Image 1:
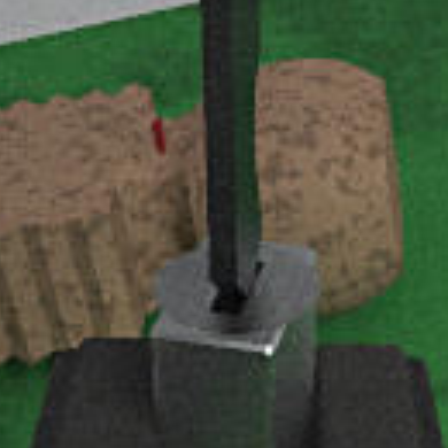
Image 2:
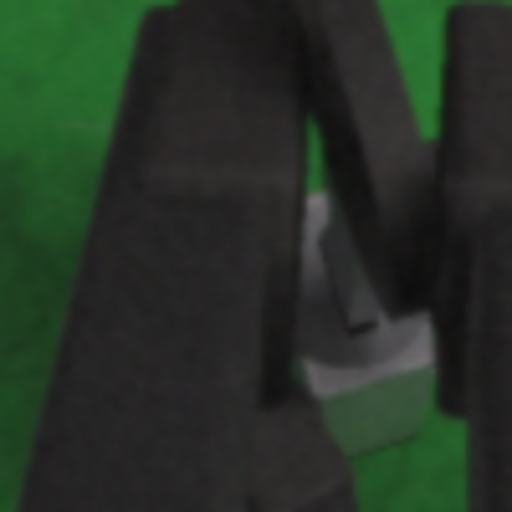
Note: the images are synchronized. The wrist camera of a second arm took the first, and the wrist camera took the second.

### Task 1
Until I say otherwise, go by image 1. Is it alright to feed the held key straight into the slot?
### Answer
Yes. It's lined up and straight, so slide it straight in.
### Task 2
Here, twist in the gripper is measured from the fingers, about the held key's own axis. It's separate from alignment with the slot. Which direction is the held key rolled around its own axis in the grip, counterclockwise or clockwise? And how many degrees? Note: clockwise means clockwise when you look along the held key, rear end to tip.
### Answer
20.2 deg counterclockwise
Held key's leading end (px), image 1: (237, 286)
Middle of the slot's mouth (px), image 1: (236, 287)
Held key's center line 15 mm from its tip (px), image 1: (234, 127)
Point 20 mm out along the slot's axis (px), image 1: (233, 70)
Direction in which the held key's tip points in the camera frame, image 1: [-0.01, 0.84, 0.54]
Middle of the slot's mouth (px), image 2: (348, 282)
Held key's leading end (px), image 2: (349, 283)
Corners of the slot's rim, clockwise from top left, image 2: (316, 238), (348, 229), (380, 327), (348, 337)
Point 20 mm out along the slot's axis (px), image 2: (351, 217)
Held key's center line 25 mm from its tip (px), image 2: (352, 200)
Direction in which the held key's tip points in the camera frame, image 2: [-0.05, 0.37, 0.93]
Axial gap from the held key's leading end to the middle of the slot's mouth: 0.2 mm
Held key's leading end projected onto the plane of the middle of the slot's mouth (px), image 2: (349, 283)
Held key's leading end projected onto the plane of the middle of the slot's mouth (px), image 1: (237, 287)
